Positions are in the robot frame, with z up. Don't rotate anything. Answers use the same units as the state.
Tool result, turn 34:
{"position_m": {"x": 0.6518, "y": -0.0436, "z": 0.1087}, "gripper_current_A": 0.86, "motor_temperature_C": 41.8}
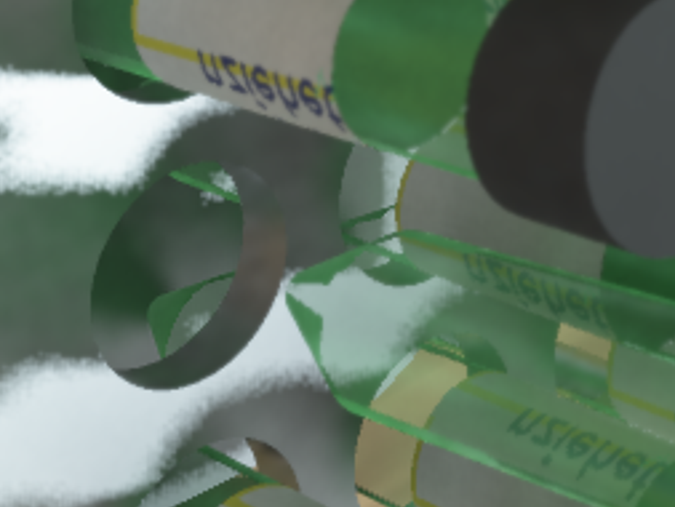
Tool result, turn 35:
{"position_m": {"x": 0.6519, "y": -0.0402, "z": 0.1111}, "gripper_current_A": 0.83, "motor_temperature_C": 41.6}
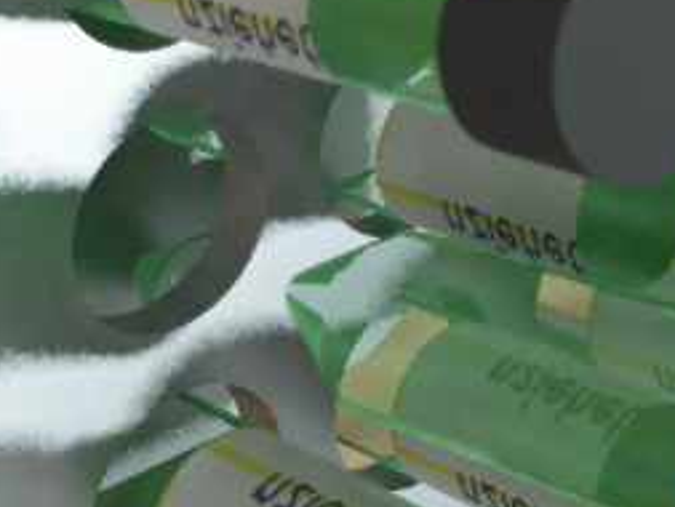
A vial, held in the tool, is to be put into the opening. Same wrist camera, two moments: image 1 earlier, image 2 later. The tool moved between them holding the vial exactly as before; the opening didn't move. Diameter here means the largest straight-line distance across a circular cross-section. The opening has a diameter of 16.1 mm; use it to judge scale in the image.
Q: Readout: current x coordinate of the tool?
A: 0.6519 m
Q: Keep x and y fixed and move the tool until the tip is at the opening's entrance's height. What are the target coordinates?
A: {"x": 0.6519, "y": -0.0402, "z": 0.1020}
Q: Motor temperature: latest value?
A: 41.6 C
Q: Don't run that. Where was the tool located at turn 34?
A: {"x": 0.6518, "y": -0.0436, "z": 0.1087}
